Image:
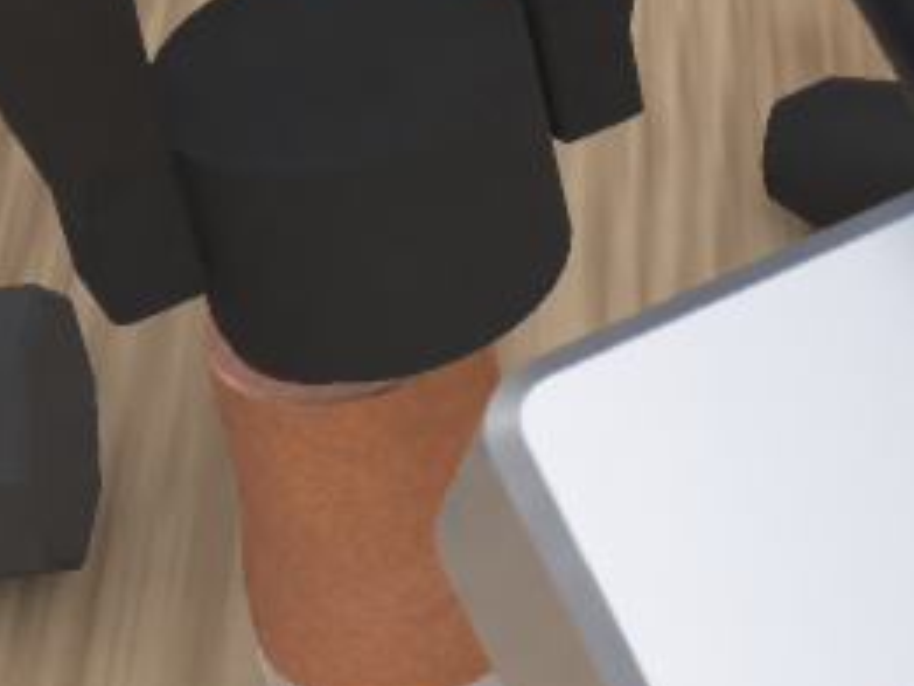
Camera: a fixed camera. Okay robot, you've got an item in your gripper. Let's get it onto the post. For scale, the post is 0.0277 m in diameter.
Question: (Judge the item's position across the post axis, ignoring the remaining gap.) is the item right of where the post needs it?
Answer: yes
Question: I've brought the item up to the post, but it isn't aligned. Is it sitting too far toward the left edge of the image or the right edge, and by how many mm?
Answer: The right edge, 5.4 mm
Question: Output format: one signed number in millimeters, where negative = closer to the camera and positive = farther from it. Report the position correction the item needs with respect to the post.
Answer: 17.1
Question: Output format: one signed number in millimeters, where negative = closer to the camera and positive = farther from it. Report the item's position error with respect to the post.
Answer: -17.1
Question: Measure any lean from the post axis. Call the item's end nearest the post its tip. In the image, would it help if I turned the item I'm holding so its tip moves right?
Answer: No
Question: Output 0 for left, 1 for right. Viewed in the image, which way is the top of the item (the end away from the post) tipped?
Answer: 0
